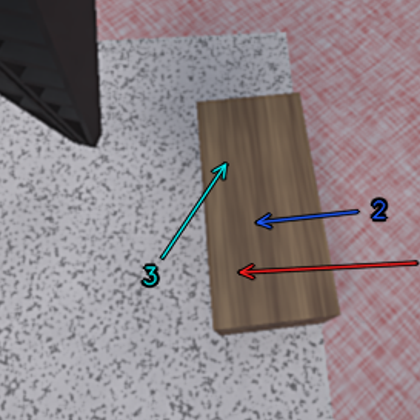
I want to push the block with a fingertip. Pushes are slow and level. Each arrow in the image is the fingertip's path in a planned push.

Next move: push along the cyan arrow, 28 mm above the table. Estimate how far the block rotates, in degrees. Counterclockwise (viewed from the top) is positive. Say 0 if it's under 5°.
-19
